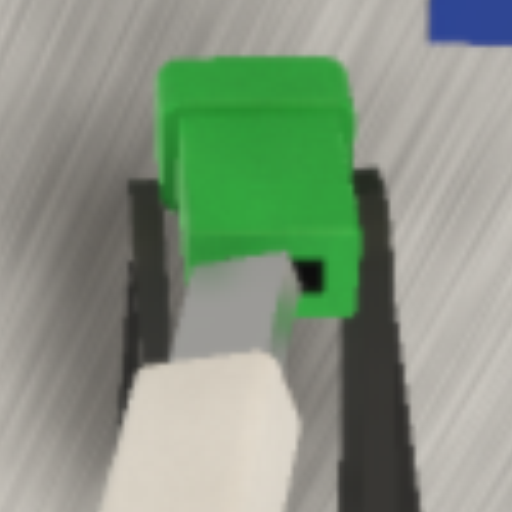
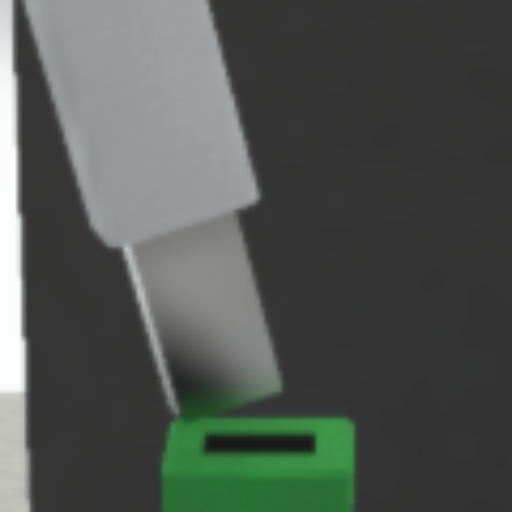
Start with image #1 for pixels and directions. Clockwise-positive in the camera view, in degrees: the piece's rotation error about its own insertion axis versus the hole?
-20°

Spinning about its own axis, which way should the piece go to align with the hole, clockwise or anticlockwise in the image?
It should go clockwise.

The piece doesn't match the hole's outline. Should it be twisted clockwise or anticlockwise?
clockwise

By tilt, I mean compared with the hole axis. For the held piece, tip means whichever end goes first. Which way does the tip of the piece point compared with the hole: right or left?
Right

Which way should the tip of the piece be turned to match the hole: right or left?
Left

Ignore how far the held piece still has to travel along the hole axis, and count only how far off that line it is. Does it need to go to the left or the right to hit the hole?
right

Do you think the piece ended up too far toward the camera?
Yes
